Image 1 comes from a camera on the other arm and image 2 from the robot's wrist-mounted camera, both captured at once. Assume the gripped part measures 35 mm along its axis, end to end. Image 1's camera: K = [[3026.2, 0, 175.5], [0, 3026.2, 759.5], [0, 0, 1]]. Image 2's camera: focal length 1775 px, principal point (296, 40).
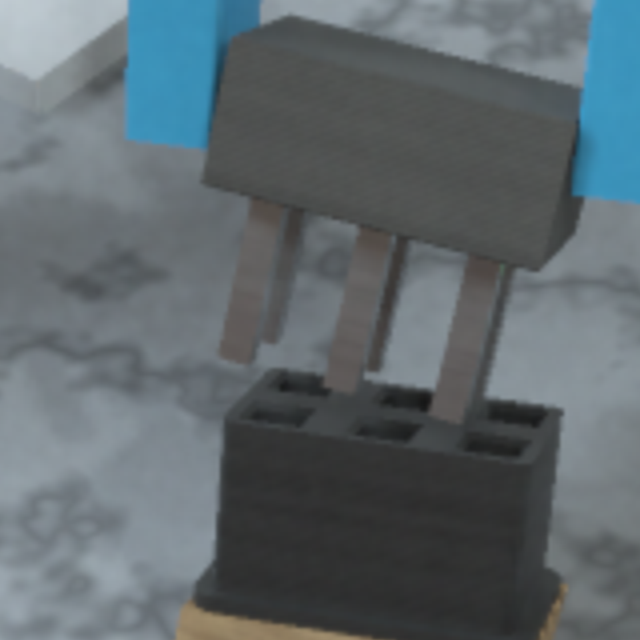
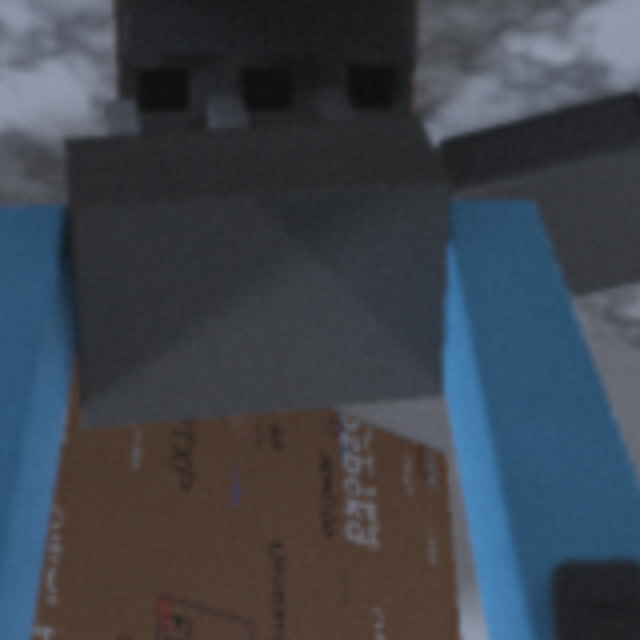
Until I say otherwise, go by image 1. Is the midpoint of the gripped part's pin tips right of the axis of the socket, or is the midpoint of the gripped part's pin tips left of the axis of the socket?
Left

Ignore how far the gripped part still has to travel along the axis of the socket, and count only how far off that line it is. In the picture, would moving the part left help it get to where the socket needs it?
No

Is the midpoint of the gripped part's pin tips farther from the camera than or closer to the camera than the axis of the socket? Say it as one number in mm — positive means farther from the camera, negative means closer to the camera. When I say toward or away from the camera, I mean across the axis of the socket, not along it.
0.7

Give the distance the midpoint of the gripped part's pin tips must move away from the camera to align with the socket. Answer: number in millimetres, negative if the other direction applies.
-0.7

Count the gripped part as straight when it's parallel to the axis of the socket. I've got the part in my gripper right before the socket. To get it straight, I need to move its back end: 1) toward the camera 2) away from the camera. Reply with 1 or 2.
1

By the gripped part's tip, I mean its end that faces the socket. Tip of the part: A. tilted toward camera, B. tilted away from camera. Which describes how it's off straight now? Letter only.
A

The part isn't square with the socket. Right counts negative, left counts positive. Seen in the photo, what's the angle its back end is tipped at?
-8.0°

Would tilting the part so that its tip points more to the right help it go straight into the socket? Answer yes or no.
yes

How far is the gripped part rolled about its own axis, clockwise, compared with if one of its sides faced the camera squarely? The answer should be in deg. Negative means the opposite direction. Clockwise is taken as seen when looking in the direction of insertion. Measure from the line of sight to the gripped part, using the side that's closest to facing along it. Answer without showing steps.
9.3

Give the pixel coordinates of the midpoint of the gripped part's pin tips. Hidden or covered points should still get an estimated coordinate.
(353, 376)

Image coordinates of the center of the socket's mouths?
(396, 414)

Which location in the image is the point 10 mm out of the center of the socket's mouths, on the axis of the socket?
(404, 326)

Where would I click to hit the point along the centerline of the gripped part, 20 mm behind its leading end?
(394, 199)

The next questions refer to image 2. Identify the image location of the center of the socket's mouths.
(268, 137)

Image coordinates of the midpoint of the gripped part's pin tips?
(224, 154)

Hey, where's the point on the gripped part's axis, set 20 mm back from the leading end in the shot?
(246, 237)

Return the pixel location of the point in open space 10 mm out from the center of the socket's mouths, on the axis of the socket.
(268, 180)

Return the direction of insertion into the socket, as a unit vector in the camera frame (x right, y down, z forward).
[-0.02, -0.44, 0.90]

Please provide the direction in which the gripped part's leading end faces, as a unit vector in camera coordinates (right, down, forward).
[-0.15, -0.38, 0.91]

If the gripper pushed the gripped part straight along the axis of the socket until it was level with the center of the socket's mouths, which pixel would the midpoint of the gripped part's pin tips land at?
(225, 139)

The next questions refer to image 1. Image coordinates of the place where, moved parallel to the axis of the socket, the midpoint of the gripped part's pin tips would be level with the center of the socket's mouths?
(350, 408)
